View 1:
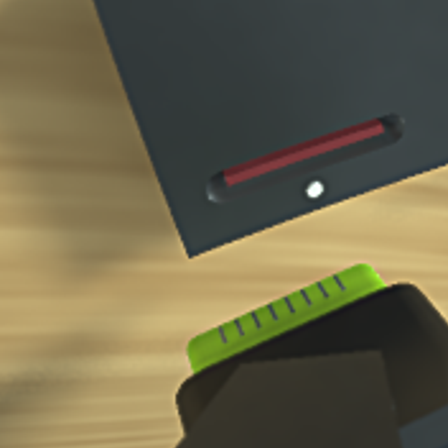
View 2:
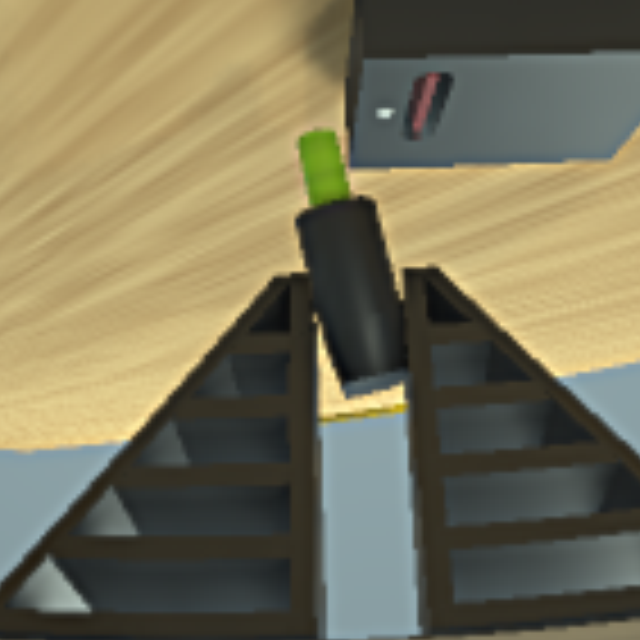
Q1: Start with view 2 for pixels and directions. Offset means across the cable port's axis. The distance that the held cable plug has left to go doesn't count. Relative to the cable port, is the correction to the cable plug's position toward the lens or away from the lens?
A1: Away from the lens
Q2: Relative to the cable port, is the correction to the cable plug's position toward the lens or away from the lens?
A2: Away from the lens
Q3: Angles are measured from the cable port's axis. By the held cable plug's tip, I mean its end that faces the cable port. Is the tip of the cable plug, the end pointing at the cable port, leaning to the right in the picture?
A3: No
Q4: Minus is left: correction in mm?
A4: 13.7 mm
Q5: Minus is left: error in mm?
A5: -13.7 mm
